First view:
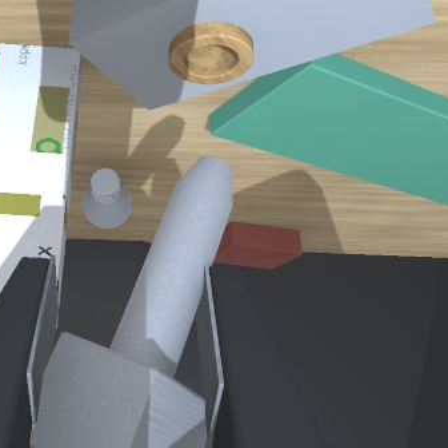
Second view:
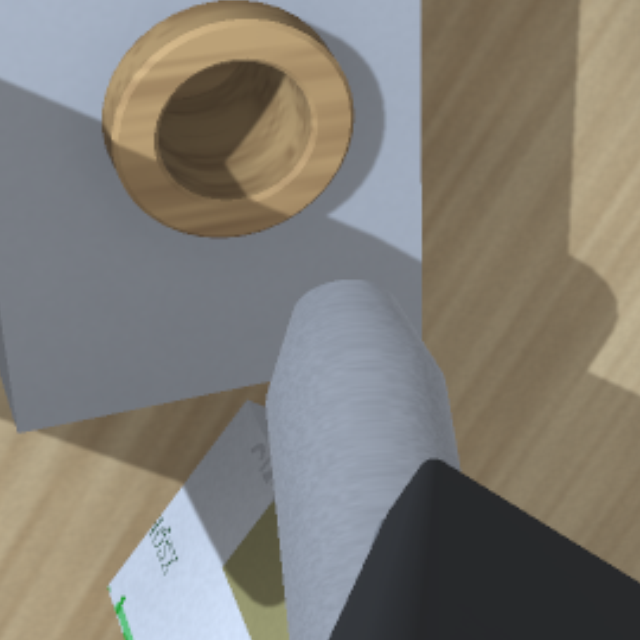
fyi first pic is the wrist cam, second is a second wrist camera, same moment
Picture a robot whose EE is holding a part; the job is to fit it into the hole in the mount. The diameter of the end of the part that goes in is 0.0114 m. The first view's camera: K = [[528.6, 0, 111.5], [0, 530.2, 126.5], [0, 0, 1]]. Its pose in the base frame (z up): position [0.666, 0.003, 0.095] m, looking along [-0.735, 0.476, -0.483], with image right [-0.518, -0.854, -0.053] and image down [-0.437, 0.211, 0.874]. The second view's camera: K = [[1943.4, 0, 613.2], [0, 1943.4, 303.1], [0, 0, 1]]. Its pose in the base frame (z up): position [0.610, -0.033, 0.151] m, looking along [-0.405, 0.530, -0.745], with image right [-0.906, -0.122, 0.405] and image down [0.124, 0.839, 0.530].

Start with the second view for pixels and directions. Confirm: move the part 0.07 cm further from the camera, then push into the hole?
Not yet. That move goes the wrong way. Tilt the part's back end 17° to the right and 12° nearer to the camera, pivoting on its tip. Move the part 0.07 cm nearer to the camera. Then slide it straight in.
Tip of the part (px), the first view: (215, 165)
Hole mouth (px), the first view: (211, 62)
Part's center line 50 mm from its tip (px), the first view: (115, 431)
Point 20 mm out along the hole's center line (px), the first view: (214, 143)
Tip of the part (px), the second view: (345, 313)
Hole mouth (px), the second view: (237, 134)
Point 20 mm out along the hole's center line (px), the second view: (315, 272)
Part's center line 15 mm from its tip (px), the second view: (371, 504)
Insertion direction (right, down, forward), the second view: [-0.41, -0.53, 0.75]
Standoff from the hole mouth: 2.46 cm
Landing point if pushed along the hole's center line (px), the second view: (246, 138)
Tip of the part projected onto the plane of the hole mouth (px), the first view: (210, 64)

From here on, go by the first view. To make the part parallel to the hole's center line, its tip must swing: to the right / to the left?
Left

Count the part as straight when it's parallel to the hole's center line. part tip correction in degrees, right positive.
-20
